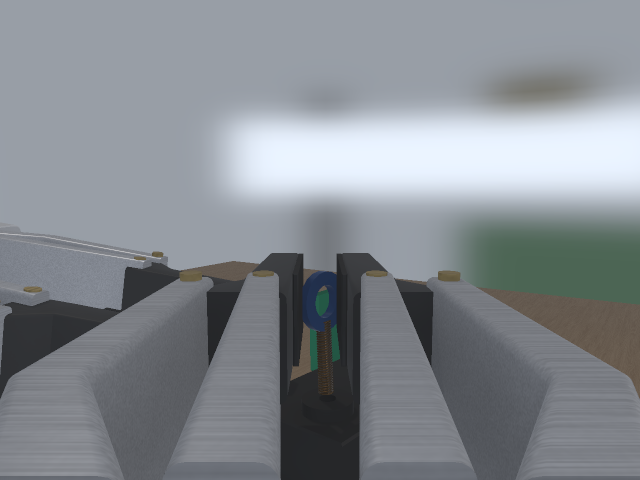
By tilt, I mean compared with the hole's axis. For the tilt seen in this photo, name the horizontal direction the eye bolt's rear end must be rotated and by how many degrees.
Right, 2°
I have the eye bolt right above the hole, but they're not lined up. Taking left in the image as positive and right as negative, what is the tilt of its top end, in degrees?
2°
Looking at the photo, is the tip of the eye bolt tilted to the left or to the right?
To the right.
